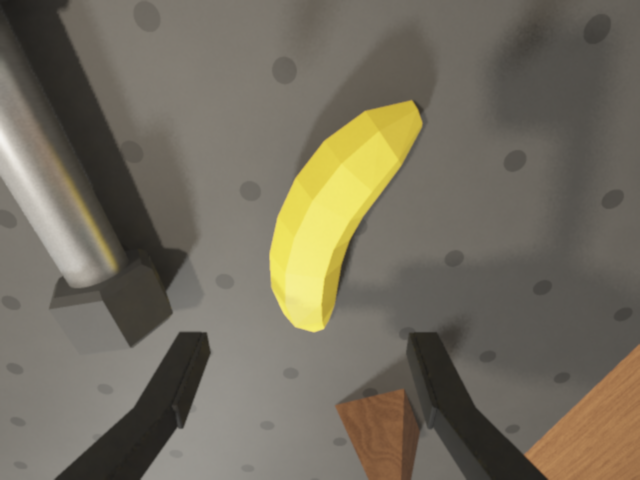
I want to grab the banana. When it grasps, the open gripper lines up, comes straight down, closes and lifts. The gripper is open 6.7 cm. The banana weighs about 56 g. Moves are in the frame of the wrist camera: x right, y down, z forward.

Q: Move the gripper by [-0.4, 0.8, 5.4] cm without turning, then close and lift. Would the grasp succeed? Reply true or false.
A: false

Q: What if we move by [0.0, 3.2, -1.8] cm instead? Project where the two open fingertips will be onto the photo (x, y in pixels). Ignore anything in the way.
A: [189, 471] and [422, 471]

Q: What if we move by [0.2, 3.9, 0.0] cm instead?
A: [215, 457] and [413, 457]
